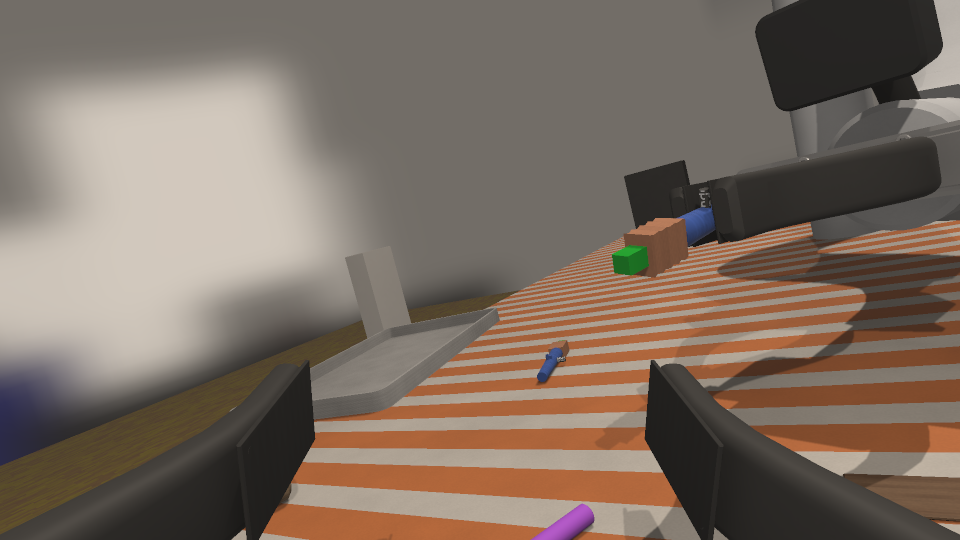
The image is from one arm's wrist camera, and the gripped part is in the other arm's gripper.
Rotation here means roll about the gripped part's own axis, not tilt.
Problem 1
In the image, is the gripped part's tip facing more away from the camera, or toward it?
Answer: toward
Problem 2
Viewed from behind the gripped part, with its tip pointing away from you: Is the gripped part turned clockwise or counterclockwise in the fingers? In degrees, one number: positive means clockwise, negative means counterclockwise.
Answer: -10.9
